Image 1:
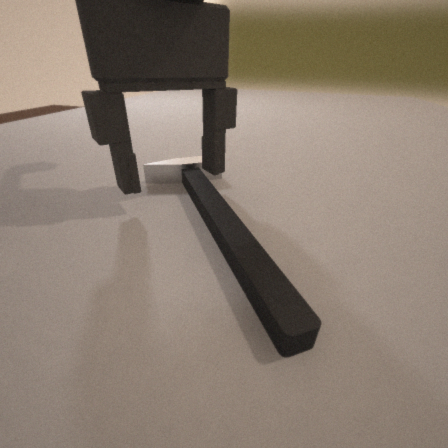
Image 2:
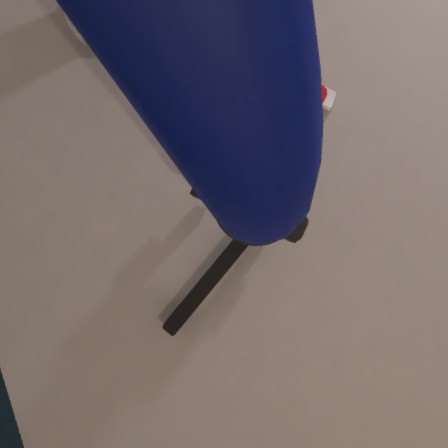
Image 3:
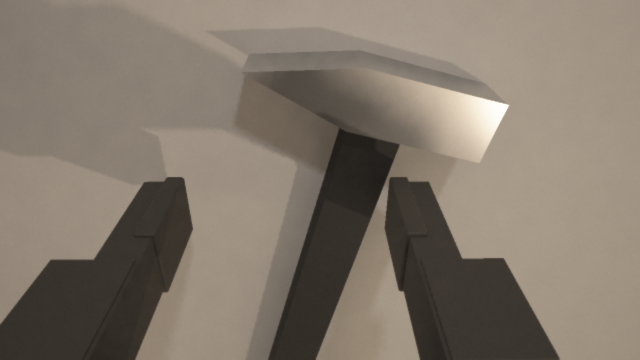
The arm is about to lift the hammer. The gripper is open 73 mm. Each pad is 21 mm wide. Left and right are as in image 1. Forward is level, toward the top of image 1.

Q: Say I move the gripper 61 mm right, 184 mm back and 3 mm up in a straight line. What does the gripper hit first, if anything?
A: Nothing
